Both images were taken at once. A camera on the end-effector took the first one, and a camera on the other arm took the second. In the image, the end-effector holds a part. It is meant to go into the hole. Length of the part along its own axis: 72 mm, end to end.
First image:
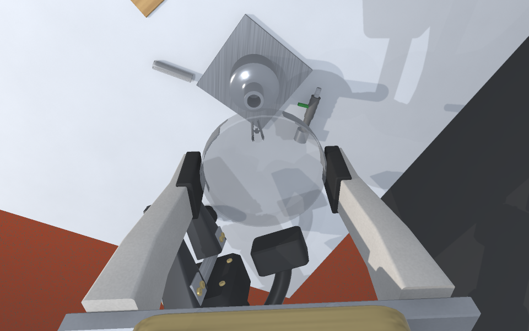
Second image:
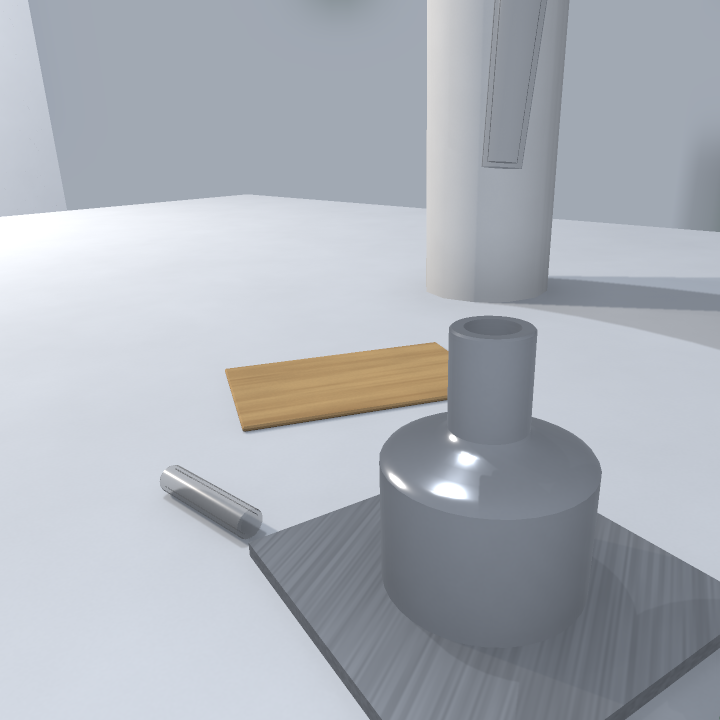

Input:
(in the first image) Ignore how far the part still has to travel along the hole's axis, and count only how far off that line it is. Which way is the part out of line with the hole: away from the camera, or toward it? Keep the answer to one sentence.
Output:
It is out of line away from the camera.

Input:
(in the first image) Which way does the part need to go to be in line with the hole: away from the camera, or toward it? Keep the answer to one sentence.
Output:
It needs to go toward the camera.

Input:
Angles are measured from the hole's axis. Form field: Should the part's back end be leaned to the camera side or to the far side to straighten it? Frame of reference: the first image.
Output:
The back end should be leaned 6° to the far side.

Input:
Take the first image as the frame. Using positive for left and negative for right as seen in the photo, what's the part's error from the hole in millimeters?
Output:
-1 mm

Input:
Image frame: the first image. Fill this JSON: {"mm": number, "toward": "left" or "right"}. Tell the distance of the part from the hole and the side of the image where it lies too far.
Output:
{"mm": 1, "toward": "right"}

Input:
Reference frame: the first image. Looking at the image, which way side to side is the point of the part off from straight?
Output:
Left

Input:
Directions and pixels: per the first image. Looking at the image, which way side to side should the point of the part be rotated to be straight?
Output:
Right

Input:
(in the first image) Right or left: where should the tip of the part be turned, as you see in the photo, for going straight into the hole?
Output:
right
